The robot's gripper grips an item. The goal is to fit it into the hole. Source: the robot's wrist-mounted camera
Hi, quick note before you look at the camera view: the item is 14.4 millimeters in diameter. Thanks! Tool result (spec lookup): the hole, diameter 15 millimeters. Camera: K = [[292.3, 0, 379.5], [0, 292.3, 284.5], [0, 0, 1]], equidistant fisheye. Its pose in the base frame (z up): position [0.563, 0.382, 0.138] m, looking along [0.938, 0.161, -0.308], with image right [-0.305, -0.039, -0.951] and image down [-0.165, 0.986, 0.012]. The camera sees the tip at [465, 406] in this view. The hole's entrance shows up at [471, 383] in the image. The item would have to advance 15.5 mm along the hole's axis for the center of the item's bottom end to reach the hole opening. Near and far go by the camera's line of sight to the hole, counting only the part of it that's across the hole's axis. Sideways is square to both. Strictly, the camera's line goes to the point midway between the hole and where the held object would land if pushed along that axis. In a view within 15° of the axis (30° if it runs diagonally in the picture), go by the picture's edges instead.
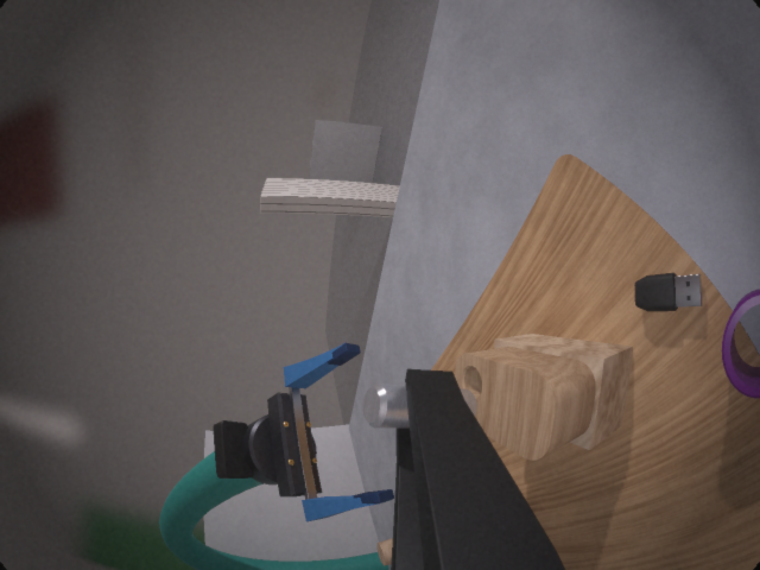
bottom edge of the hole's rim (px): [474, 398]

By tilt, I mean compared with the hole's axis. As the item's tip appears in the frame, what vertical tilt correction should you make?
Tip tilted up

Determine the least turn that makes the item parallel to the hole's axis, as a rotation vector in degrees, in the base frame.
[-16, 6, 0]

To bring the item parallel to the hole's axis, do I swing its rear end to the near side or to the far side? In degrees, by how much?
15 degrees to the far side

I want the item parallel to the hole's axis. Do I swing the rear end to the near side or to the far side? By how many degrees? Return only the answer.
15 degrees to the far side

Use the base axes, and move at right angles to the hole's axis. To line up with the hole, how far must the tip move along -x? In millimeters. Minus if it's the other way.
-18.5
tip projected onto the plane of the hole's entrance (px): [495, 399]
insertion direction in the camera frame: [0.95, -0.01, 0.31]

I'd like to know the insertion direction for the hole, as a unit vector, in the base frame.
[0.00, 0.00, -1.00]
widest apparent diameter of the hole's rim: 31 px
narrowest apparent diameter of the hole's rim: 18 px

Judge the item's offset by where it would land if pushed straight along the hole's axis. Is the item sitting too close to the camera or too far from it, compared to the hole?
Too close

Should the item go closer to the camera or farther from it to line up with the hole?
Farther
